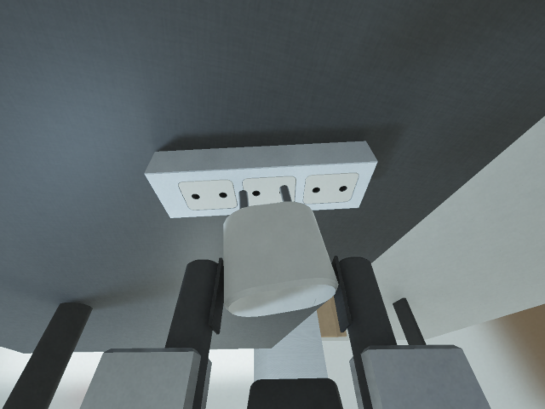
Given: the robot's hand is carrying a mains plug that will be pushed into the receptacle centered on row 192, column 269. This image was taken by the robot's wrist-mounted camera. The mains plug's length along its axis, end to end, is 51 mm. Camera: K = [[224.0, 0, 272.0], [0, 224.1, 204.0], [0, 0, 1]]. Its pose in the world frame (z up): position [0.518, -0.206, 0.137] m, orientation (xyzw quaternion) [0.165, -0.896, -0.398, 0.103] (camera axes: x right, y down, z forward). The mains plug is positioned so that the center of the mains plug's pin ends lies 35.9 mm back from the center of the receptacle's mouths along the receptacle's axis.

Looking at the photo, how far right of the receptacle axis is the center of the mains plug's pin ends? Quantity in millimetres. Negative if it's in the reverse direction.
-3.5

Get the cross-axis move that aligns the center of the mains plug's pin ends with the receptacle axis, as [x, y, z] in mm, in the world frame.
[-18.5, 33.9, 0.0]

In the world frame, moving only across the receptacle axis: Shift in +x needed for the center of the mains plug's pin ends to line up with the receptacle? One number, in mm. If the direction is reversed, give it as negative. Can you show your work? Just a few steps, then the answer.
Move right ≈ 3.5 mm, along [-0.92, -0.40, 0.00]
Move away from the camera ≈ 38.5 mm, along [-0.40, 0.92, 0.00]
x: 3.5 × -0.92 + 38.5 × -0.4 = -18.6 mm
Answer: -18.6

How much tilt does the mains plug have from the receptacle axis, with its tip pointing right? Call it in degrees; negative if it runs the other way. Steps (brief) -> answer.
Tip at (263, 190)
50 mm back along its center line: (282, 300)
If it were straight, that would be at (267, 301)
The difference has a component of 15.1 px right
At about 3.15 px/mm, that's 15.1 / 3.15 = 4.8 mm
Its rear end leans asin(4.8 / 50) = 6° that way, so its tip points left
Answer: -6

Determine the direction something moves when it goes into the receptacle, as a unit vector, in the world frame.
[0.00, 0.00, -1.00]

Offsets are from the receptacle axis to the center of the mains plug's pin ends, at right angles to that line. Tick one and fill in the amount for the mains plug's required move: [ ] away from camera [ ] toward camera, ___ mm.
Away from camera, 38.5 mm

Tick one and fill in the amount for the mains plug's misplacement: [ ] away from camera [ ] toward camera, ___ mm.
Toward camera, 38.5 mm

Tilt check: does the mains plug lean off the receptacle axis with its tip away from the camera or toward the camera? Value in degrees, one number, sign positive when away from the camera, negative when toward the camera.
0

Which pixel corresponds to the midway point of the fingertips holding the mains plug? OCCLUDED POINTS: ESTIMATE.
(278, 263)

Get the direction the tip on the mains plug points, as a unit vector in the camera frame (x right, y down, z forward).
[-0.15, -0.74, 0.65]

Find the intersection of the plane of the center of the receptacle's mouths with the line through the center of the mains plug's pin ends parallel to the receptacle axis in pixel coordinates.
(261, 145)
